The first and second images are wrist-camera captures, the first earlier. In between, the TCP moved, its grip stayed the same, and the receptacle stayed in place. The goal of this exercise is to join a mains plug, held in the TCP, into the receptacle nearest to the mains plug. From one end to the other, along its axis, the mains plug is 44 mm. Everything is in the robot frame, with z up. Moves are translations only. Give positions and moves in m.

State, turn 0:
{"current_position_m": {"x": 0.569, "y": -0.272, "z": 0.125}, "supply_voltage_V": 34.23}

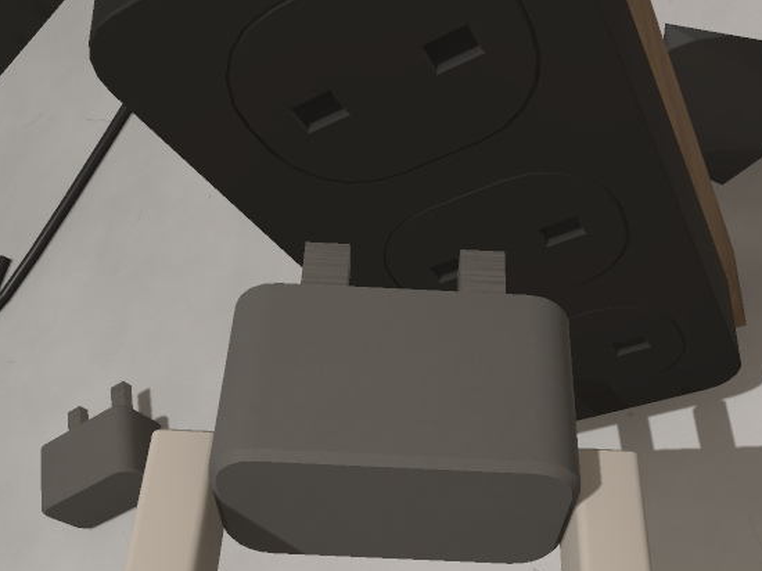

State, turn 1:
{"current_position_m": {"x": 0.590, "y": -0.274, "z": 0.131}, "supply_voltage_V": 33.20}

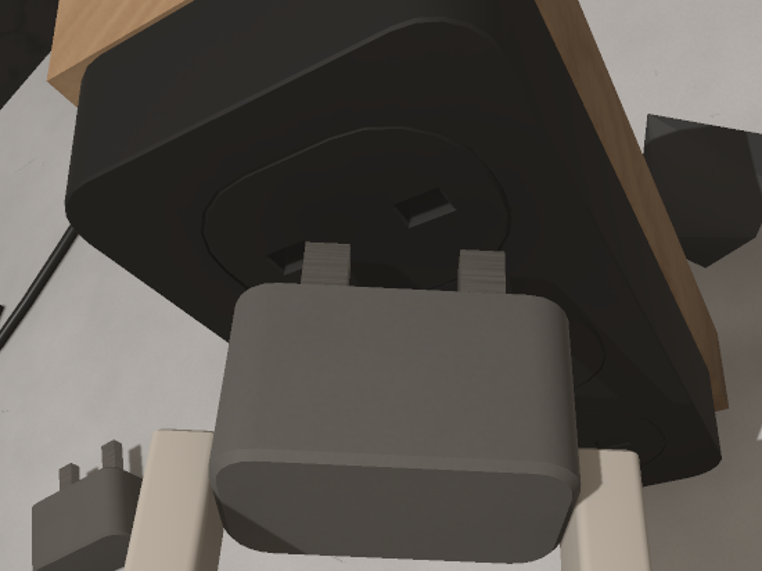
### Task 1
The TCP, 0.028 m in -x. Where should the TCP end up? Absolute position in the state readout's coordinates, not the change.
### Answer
{"x": 0.562, "y": -0.274, "z": 0.131}
